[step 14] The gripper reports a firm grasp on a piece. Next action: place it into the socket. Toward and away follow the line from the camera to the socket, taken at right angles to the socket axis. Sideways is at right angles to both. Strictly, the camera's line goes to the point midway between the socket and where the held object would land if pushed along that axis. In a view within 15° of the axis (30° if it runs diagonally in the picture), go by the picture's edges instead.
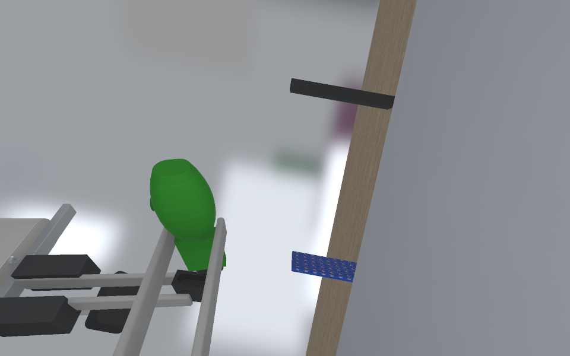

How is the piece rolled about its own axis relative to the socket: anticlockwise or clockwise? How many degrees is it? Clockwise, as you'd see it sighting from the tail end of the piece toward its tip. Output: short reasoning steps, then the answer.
Across its tip, its midline runs from (197, 272) to (222, 268)
Matched to the socket, that would run from (198, 269) to (222, 271)
So it's rolled about 15° anticlockwise
Answer: 15° anticlockwise

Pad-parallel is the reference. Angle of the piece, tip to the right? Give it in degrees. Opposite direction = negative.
0

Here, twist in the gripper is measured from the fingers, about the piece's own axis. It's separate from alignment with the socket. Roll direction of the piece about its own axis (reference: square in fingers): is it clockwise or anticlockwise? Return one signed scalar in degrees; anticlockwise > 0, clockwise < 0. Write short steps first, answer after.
Across its tip, its midline runs from (197, 272) to (222, 268)
Square in the fingers, that would run from (197, 270) to (222, 269)
So it's rolled about 6° anticlockwise
Answer: +6

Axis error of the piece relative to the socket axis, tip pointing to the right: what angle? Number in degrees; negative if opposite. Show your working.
Tip at (210, 270)
50 mm back along its center line: (191, 221)
If it were straight, that would be at (196, 221)
The difference has a component of 4.3 px to the left
At about 2.25 px/mm, that's 4.3 / 2.25 = 1.9 mm
Its tail end leans asin(1.9 / 50) = 2° that way, so its tip points to the right
Answer: +2
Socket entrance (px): (192, 278)
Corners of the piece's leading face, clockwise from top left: (197, 269), (222, 266), (222, 270), (197, 274)
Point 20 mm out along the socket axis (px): (185, 262)
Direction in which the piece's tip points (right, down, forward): [-0.04, 0.72, 0.69]
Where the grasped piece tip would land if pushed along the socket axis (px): (210, 271)
